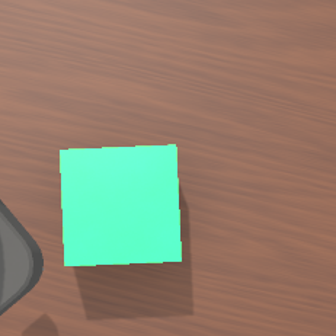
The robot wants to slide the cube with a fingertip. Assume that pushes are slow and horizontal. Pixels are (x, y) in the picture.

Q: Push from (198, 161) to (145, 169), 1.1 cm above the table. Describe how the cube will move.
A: It slides, and turns counterclockwise by about 25° (seen from above).
